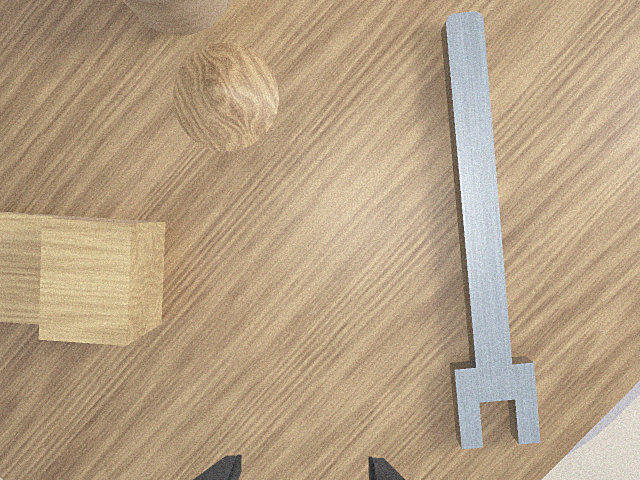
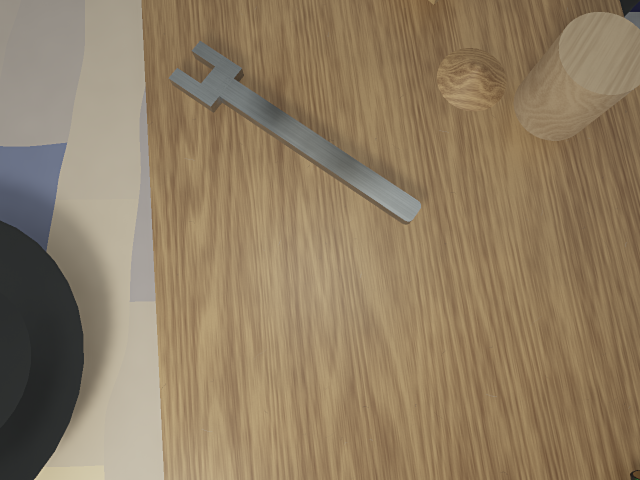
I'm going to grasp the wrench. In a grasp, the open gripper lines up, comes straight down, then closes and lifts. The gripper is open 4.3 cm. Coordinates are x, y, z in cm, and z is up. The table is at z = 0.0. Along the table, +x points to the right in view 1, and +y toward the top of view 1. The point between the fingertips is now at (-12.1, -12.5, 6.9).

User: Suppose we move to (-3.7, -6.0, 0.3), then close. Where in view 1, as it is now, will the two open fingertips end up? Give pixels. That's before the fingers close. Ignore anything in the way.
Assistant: (446, 256) and (539, 256)

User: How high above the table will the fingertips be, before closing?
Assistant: 0.3 cm

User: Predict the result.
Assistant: It's held firmly, and lifts cleanly.
